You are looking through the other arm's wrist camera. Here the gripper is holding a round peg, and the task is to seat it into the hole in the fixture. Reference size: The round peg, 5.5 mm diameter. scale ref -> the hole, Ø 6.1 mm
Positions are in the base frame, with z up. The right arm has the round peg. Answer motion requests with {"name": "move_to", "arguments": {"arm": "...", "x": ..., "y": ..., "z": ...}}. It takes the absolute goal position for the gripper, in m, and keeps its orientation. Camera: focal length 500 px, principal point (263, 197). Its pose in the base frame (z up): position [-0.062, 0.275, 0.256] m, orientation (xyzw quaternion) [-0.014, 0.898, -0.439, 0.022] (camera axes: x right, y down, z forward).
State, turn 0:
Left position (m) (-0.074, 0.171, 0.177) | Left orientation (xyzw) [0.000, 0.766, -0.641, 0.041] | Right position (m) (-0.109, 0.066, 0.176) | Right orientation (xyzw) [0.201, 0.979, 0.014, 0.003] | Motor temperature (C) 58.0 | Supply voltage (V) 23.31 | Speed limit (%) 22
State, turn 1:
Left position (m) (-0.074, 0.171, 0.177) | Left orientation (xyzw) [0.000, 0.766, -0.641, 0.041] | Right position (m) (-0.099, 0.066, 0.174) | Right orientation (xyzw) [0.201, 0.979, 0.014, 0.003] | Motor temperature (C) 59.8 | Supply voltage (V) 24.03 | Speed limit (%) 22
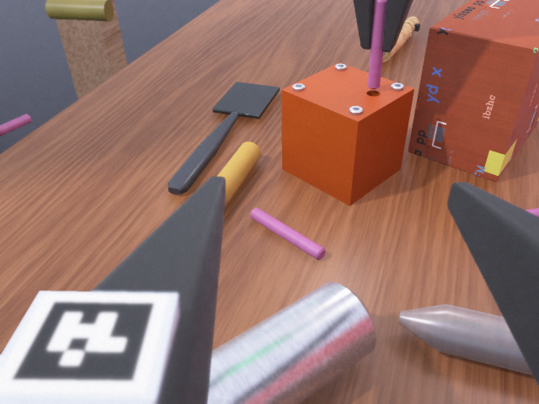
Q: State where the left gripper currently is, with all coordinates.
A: (-0.074, 0.171, 0.177)
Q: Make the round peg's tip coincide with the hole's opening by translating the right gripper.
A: {"name": "move_to", "arguments": {"arm": "right", "x": -0.099, "y": 0.069, "z": 0.172}}
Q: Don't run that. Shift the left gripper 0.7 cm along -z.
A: {"name": "move_to", "arguments": {"arm": "left", "x": -0.074, "y": 0.171, "z": 0.170}}
